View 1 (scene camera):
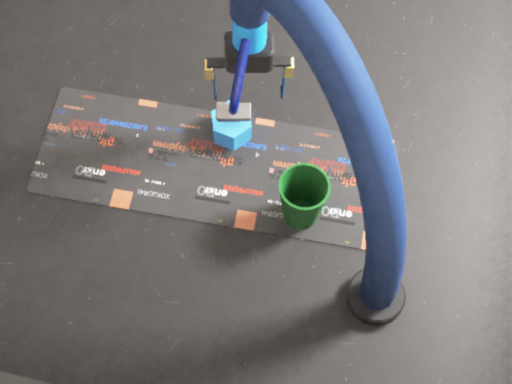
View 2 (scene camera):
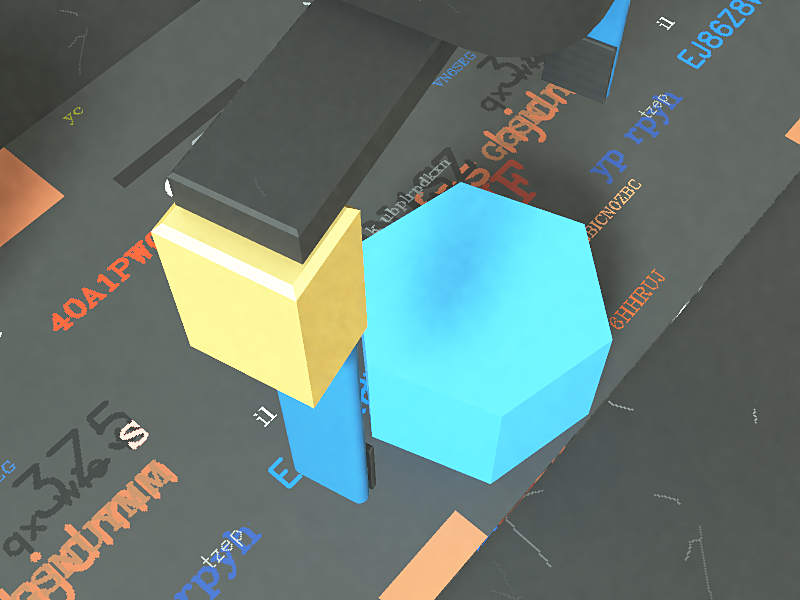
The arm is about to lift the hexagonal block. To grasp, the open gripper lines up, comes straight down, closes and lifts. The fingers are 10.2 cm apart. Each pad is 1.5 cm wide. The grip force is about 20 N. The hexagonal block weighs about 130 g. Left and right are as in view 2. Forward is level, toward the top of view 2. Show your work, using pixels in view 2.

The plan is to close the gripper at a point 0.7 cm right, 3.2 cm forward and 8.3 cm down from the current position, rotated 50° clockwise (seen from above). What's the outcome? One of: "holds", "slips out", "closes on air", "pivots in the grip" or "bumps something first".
Open fingertips: (296, 356) and (649, 296)
Their height above the table: 2.0 cm
Way in: clear.
The fingers overlap it by 2.4 cm from their tips.
Width at the pads: 6.3 cm
Once gripped, the pads press on it about 5° from head-on.
Weight: about 130 g
Center of mass: (475, 332), 0.3 cm horizontally from the middle of where it's gripped
The pads can hold that.
Answer: holds
